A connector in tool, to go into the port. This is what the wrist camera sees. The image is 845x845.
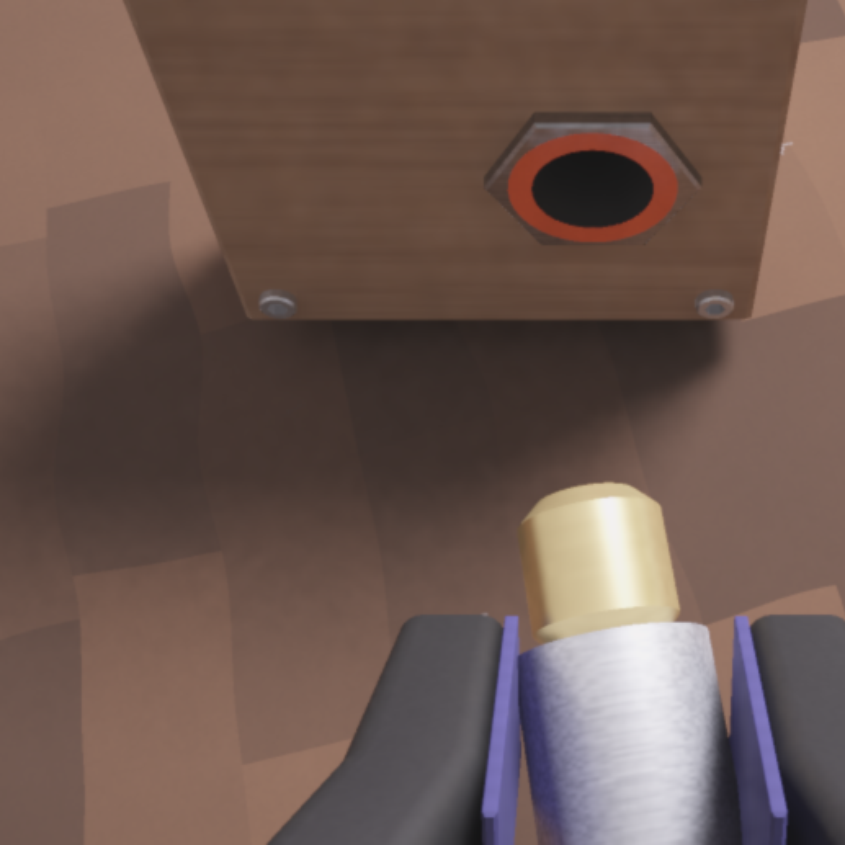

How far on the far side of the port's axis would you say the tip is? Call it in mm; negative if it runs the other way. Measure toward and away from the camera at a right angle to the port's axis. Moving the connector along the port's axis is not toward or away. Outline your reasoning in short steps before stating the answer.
Tip at (585,499), port at (592,190)
Gap along the axis ≈ 44.3 mm
Pushed straight in, it lands at (587,138)
Its miss has a component of 51.8 px towards the camera
Scale that way ≈ 5.81 px/mm
Offset = 51.8 / 5.81 = 8.9 mm
=> -8.9
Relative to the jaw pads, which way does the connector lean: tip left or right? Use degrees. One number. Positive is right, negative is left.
-9
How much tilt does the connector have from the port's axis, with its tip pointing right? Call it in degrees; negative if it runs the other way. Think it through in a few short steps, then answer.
Tip at (585,499)
30 mm back along its center line: (641,830)
If it were straight, that would be at (584,826)
The difference has a component of 57.8 px right
At about 11.85 px/mm, that's 57.8 / 11.85 = 4.9 mm
Its back end leans asin(4.9 / 30) = 9° that way, so its tip points left
=> -9
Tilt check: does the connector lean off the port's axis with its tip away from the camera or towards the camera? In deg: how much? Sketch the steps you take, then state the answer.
If it were straight, the connector would be seen about 64° from end-on
It's seen about 74° from end-on
Its back end leans 74 - 64 = 10° away from the camera, so its tip points towards the camera
=> 10 degrees towards
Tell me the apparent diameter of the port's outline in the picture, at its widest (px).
122
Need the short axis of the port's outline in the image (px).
78
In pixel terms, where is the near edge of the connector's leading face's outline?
(587,485)
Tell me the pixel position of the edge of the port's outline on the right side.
(653,190)
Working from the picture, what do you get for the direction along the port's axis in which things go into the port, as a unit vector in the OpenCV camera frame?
[0.00, -0.86, 0.50]
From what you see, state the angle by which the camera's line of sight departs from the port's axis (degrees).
51
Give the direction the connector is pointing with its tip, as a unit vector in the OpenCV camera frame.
[-0.16, -0.93, 0.34]
